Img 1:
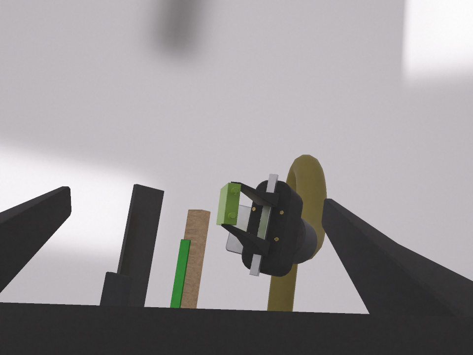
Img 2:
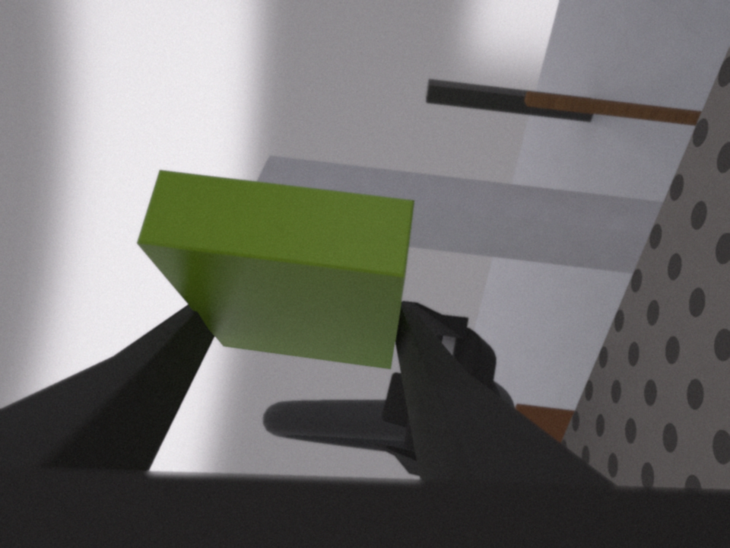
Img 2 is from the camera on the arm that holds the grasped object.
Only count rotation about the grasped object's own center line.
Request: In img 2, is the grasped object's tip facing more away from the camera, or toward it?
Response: Away

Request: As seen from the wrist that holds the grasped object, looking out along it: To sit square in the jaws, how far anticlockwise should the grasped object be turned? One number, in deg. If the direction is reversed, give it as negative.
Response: 6

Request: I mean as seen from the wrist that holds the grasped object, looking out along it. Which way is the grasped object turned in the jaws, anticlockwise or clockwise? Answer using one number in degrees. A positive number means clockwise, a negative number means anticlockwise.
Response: 6

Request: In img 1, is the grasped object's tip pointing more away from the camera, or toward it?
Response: Toward
